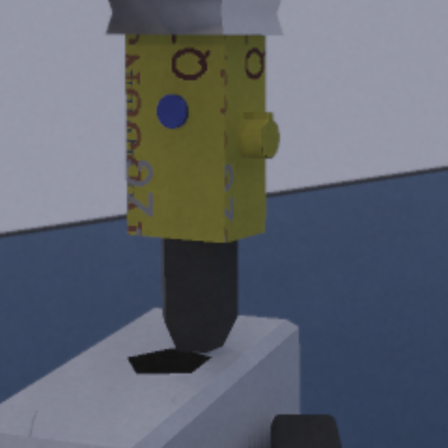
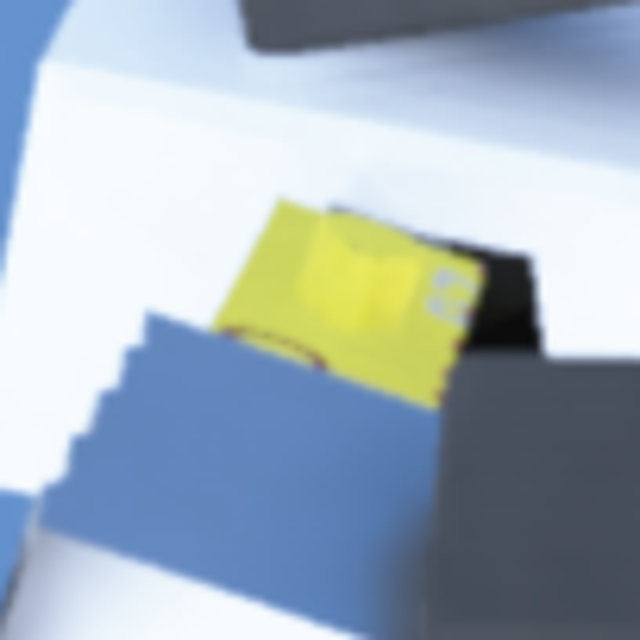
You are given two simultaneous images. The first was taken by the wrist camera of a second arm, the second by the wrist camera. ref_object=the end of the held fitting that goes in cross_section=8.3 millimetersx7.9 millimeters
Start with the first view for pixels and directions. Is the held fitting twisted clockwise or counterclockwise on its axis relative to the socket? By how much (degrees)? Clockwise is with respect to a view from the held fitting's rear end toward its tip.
Clockwise, 8°
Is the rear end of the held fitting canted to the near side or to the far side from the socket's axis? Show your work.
If it were straight, the held fitting would be seen about 72° from end-on
It's seen about 76° from end-on
Its rear end leans 76 - 72 = 4° to the far side, so its tip points to the near side
=> Far side
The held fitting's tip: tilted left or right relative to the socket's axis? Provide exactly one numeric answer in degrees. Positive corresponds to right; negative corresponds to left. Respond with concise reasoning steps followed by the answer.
Tip at [197, 346]
30 mm back along its center line: [196, 60]
If it were straight, that would be at [188, 61]
The difference has a component of 7.9 px right
At about 9.84 px/mm, that's 7.9 / 9.84 = 0.8 mm
Its rear end leans asin(0.8 / 30) = 2° that way, so its tip points left
=> -2
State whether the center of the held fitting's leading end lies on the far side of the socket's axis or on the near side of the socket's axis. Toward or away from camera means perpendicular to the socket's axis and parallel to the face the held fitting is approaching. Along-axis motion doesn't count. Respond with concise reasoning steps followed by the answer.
The first view: tip at [197, 346], socket at [167, 361]
The second view: tip at [372, 277], socket at [453, 327]
Let g be the gap along the axis, d the offset away from the first view's camera, and s the offset to the right in the first view
s ≈ 3.1 mm
In the first view it looks 1.4 mm out along the axis: 0.95 g + 0.31 d = 1.4
In the second view it looks -3.6 mm across the axis (right is positive): -0.95 d - 0.33 s = -3.6
Solving: g = 0.6 mm, d = 2.7 mm
=> Far side
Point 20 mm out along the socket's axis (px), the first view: [161, 170]
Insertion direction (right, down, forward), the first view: [0.02, 0.98, 0.19]
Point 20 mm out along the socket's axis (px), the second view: [437, 490]
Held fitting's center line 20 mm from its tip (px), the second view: [307, 429]
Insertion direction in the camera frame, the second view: [0.00, -0.17, 0.99]
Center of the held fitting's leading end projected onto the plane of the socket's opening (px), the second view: [372, 273]
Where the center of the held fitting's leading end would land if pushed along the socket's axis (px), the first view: [197, 352]
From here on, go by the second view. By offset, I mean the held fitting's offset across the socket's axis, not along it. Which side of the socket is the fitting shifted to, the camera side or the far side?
The camera side, 1.9 mm.
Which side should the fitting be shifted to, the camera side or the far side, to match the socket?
The far side, 1.9 mm.
